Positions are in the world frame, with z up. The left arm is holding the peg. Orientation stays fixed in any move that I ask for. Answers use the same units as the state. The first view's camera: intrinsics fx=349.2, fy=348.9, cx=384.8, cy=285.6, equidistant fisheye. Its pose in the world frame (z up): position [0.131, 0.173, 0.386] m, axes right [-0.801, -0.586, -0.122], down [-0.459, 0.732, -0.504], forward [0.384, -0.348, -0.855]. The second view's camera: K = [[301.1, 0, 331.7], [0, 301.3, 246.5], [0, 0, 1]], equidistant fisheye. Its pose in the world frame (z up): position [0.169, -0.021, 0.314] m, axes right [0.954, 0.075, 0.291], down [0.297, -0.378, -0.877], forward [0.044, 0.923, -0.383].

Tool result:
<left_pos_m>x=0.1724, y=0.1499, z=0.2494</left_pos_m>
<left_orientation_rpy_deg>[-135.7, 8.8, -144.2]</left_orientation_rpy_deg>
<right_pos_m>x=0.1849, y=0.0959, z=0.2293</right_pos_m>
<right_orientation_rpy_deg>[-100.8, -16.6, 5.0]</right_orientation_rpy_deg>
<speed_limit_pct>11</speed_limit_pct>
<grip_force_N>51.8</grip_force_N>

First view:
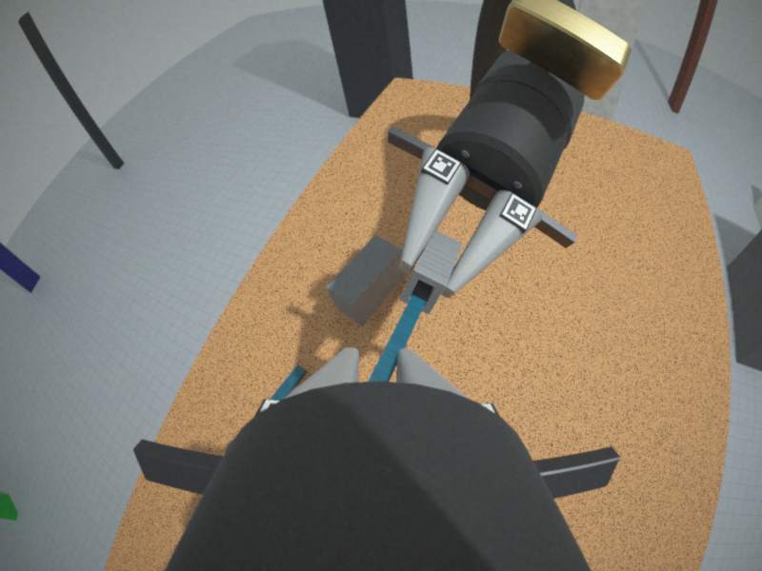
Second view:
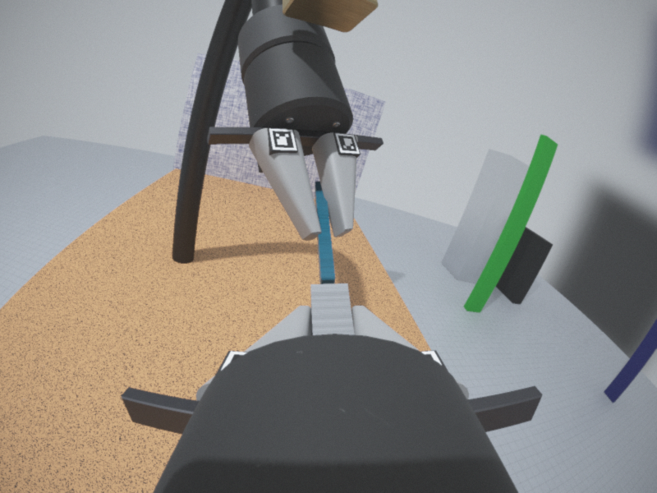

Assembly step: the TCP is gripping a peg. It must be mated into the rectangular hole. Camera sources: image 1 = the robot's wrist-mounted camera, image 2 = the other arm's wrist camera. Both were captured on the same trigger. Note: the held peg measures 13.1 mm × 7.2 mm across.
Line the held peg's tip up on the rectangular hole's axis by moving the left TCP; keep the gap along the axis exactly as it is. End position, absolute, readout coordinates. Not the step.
x=0.1717, y=0.1491, z=0.2510
